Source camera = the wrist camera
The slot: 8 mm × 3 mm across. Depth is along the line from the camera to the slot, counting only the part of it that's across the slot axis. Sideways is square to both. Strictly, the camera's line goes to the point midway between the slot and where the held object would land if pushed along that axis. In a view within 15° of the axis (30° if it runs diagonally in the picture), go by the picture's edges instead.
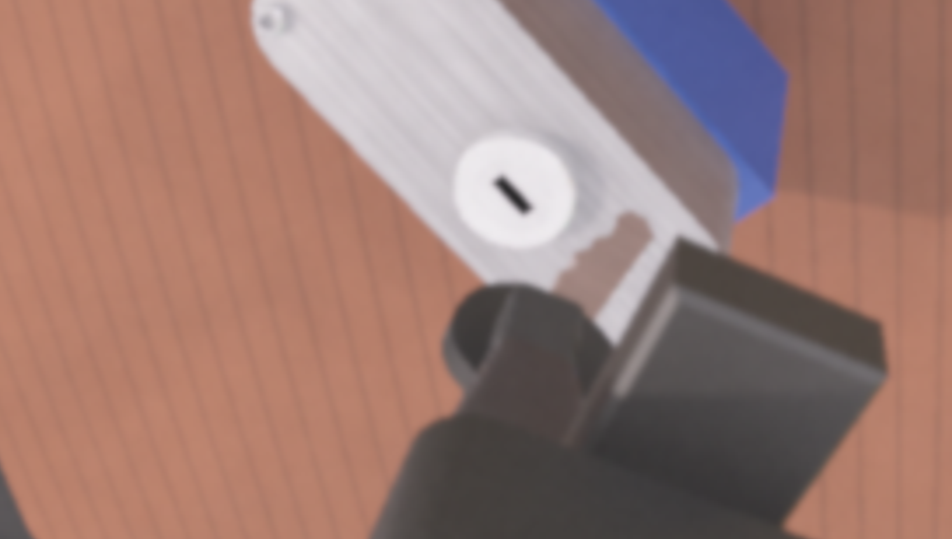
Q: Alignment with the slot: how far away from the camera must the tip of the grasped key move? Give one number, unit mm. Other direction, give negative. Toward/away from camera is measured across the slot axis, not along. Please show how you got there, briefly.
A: Tip at (635, 220), slot at (513, 195)
Gap along the axis ≈ 21.2 mm
Pushed straight in, it lands at (654, 154)
Its miss has a component of 86.9 px closer to the camera
Scale that way ≈ 5.59 px/mm
Offset = 86.9 / 5.59 = 15.5 mm
So: +15.5
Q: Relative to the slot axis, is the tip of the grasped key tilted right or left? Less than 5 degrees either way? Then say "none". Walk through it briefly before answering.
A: Tip at (635, 220)
20 mm back along its center line: (586, 284)
If it were straight, that would be at (614, 295)
The difference has a component of 30.1 px left
At about 7.69 px/mm, that's 30.1 / 7.69 = 3.9 mm
Its tail end leans asin(3.9 / 20) = 11° that way, so its tip points right
So: right
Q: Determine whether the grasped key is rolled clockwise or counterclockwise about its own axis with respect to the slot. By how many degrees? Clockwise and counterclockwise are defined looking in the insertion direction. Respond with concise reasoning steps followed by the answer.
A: Across its tip, its midline runs from (628, 216) to (642, 224)
Matched to the slot, that would run from (630, 214) to (640, 227)
So it's rolled about 25° counterclockwise
So: counterclockwise, 25 degrees
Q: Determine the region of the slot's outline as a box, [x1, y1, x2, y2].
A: [489, 172, 536, 217]
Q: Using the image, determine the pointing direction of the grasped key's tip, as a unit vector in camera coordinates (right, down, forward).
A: [0.25, -0.50, 0.83]
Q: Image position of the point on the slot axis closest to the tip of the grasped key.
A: (483, 262)
